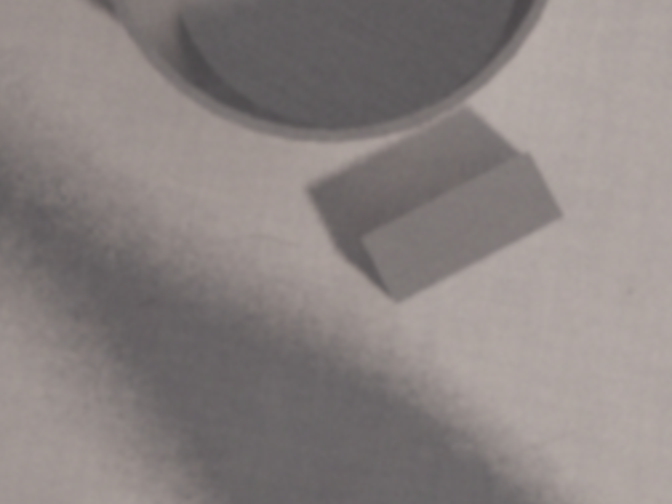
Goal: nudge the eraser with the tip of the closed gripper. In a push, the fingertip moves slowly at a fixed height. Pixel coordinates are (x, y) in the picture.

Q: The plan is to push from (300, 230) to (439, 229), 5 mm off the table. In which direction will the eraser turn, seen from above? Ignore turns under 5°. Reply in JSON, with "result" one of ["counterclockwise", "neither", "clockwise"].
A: {"result": "counterclockwise"}
